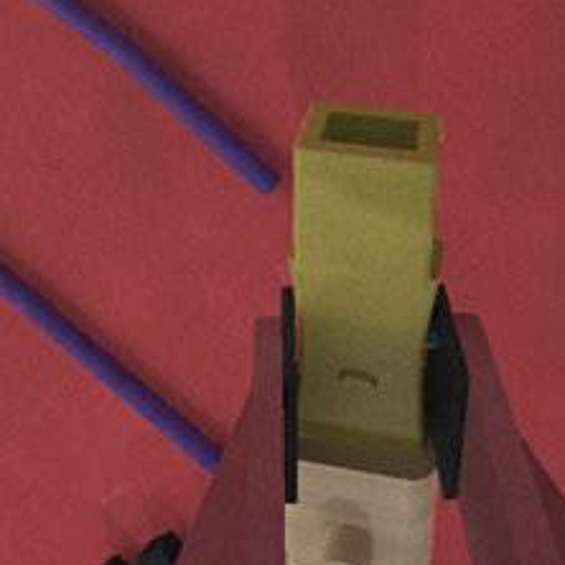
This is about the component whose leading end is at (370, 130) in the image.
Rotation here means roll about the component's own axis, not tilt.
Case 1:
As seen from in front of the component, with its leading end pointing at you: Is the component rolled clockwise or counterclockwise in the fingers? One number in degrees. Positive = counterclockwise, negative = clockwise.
-13
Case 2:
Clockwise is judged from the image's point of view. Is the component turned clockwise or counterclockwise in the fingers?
Clockwise
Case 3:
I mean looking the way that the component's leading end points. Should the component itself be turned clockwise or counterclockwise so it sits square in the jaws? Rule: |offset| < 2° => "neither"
Clockwise
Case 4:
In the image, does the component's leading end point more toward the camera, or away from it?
Toward
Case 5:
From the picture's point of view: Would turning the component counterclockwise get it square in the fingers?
Yes
